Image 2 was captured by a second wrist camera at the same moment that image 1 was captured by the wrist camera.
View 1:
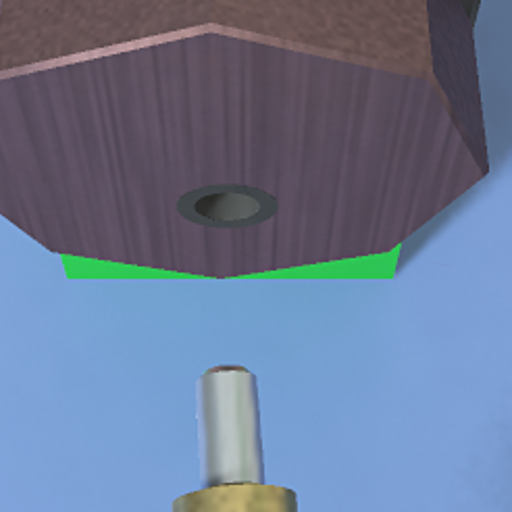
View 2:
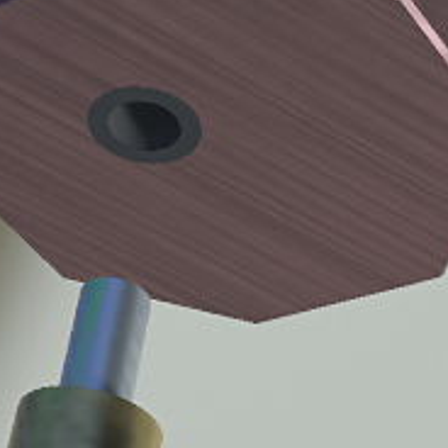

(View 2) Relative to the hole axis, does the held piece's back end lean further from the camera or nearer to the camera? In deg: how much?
3.7° further
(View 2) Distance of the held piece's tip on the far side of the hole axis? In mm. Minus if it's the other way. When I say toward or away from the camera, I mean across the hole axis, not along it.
0
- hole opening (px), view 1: [227, 206]
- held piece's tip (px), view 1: [225, 371]
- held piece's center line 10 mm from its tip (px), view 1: [233, 488]
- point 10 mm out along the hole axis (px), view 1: [226, 306]
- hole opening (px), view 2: [144, 125]
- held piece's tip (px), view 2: [117, 288]
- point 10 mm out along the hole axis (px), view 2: [128, 222]
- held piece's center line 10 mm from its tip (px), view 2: [92, 410]
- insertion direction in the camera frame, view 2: [0.16, -0.63, 0.76]
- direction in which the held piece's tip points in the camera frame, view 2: [0.20, -0.67, 0.71]
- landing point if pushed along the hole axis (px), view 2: [144, 126]
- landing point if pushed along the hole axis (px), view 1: [227, 206]
